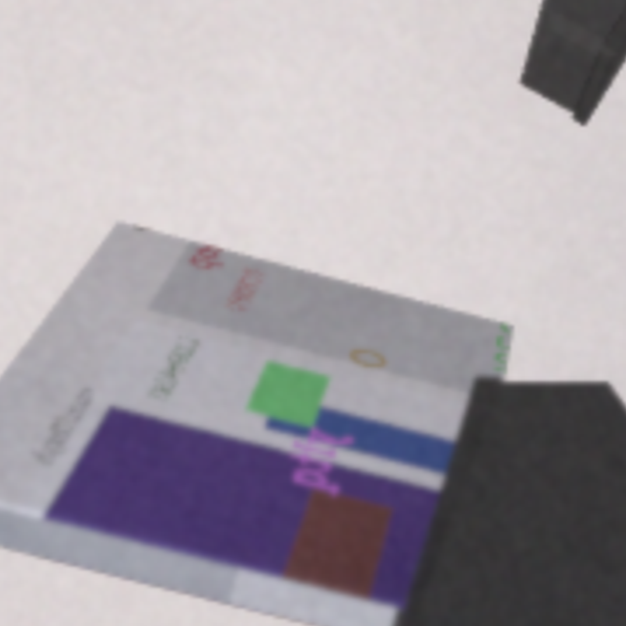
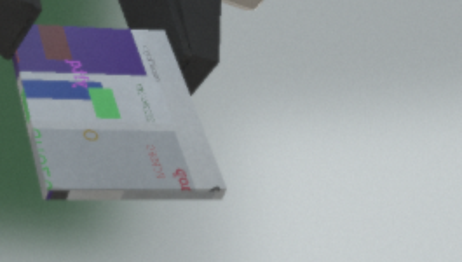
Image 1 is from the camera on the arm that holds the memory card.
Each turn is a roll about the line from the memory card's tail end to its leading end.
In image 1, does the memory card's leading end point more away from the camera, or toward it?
Away
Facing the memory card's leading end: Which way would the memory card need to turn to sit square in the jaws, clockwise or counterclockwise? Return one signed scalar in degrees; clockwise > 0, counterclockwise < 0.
+15
